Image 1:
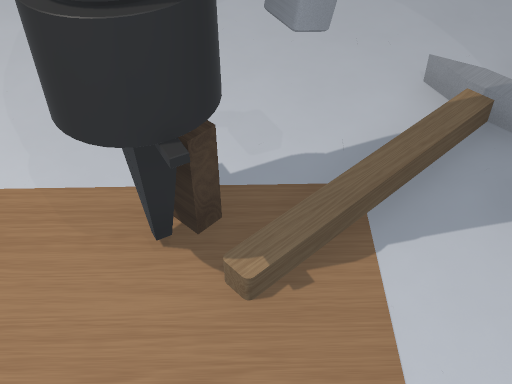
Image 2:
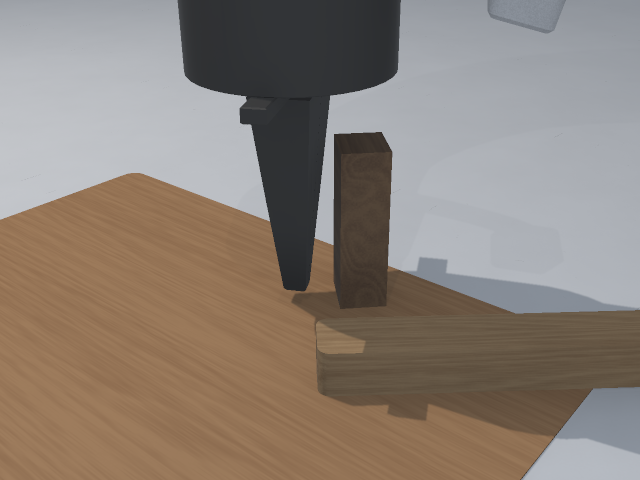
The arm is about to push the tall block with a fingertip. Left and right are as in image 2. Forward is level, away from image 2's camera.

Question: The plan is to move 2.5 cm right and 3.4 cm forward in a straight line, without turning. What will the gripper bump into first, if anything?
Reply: The tall block
